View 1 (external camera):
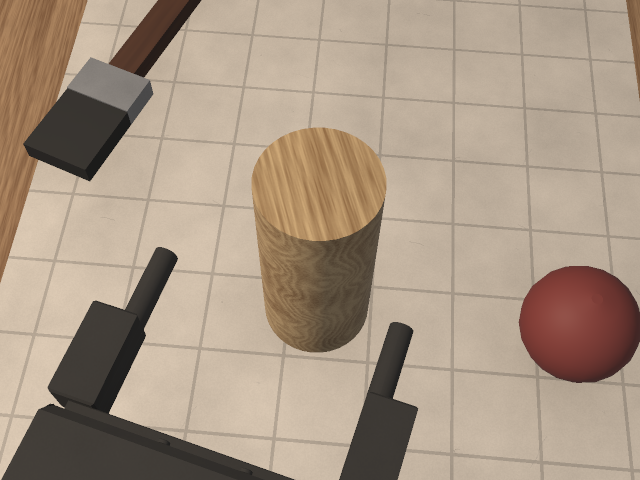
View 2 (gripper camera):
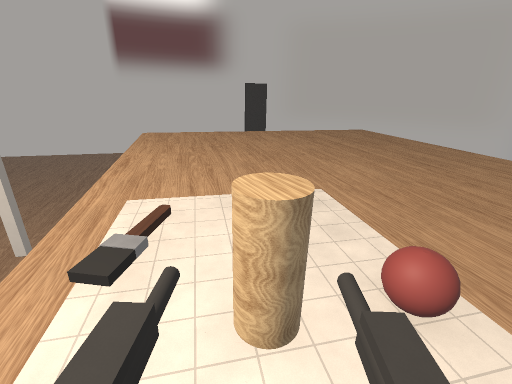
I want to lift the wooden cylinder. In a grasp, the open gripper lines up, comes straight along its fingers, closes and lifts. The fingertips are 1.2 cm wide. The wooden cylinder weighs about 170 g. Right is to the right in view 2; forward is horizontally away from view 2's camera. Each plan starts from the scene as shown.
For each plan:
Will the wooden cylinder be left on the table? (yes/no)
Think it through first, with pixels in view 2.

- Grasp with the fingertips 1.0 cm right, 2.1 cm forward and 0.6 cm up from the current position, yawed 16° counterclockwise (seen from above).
Open fingertips: (199, 259) and (335, 242)
Their height above the table: 7.0 cm
Way in: clear.
The fingers overlap it by 2.2 cm from their tips.
Width at the pads: 5.3 cm
Once gripped, the pads press on it about 10° from head-on.
Weight: about 170 g
Center of mass: (269, 258)
The pads can hold that.
Answer: no

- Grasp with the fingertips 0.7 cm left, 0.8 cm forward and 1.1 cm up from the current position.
Open fingertips: (171, 252) and (325, 257)
Their height above the table: 7.5 cm
Way in: clear.
The fingers overlap it by 0.8 cm from their tips.
They meet a corner or a slope.
That's too steep for friction to hold.
Answer: yes
